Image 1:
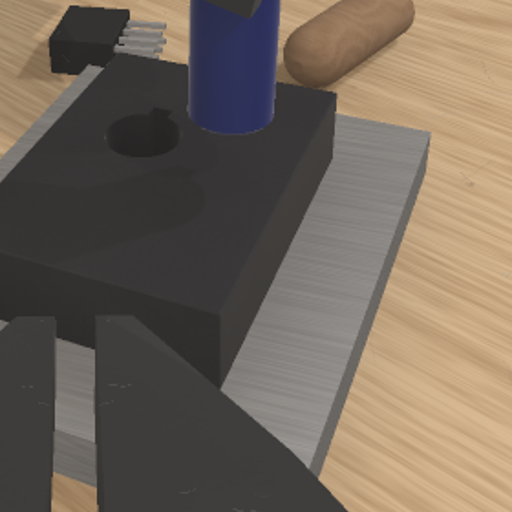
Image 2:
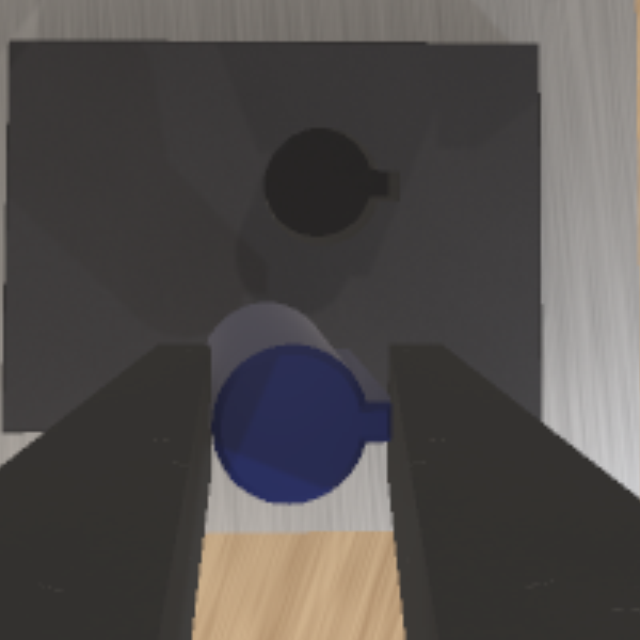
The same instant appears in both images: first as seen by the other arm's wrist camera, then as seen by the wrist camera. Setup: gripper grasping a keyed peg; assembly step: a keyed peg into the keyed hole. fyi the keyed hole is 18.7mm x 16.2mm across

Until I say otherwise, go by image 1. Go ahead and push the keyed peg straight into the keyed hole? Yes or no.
No. Tilt the keyed peg's tail end 4 deg toward the camera, pivoting on its tip. Move the keyed peg 17.2 mm left and 15.6 mm away from the camera. Then slide it straight in.
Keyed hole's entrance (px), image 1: (143, 135)
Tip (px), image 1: (230, 116)
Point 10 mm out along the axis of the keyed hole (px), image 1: (141, 94)
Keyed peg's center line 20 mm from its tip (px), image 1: (234, 18)
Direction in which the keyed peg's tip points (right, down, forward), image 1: [0.02, 0.88, 0.47]
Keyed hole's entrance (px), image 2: (322, 186)
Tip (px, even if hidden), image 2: (264, 365)
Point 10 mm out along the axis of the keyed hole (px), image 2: (325, 189)
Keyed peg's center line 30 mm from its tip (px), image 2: (286, 413)
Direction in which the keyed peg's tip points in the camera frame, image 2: [-0.14, 0.07, 0.99]
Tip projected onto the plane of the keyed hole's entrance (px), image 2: (264, 347)
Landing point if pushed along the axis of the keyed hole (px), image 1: (229, 178)
